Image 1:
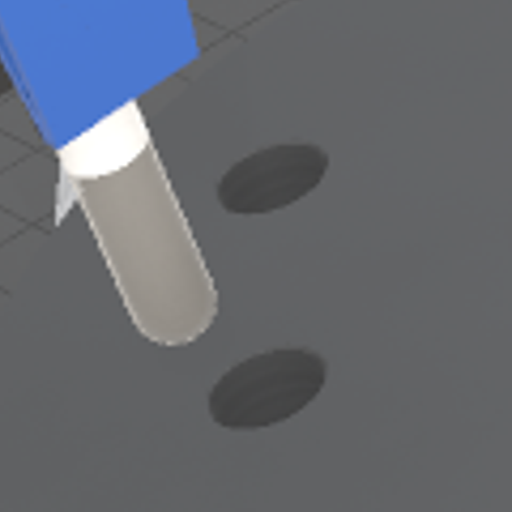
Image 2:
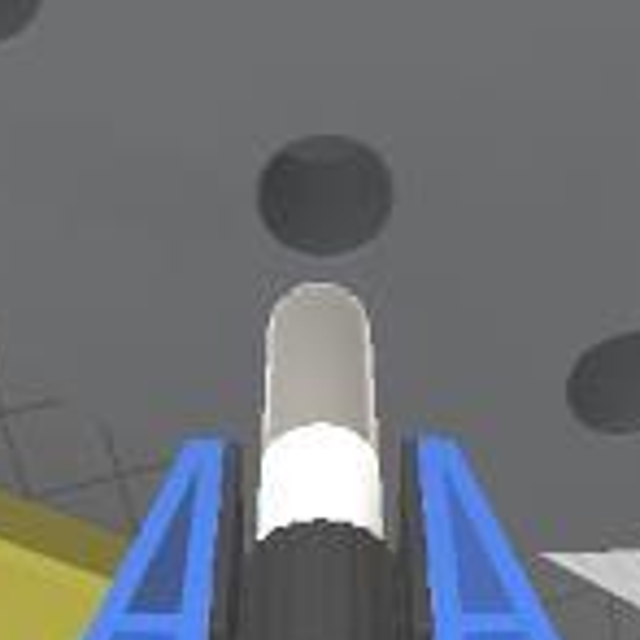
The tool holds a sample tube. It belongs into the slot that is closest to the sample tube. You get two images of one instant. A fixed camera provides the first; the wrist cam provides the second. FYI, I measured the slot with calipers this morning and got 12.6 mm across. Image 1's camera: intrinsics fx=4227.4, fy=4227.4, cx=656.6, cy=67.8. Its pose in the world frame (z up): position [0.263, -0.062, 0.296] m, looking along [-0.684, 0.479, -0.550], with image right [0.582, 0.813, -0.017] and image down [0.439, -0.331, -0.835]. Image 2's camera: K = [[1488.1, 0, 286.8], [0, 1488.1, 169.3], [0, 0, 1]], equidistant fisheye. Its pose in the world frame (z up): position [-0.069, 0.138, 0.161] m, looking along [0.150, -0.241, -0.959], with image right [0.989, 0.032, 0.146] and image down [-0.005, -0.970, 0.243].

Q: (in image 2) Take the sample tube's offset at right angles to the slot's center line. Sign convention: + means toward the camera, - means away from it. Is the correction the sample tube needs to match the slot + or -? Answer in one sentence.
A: The correction is +.
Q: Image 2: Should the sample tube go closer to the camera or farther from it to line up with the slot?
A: Closer
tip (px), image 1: (187, 334)
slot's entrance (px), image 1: (265, 386)
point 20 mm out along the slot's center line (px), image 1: (203, 235)
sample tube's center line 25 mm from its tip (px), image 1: (101, 138)
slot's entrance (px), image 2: (325, 199)
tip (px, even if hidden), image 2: (319, 307)
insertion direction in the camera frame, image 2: [-0.01, -0.44, 0.90]
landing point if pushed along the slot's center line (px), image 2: (316, 250)
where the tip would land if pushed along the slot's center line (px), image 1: (219, 412)
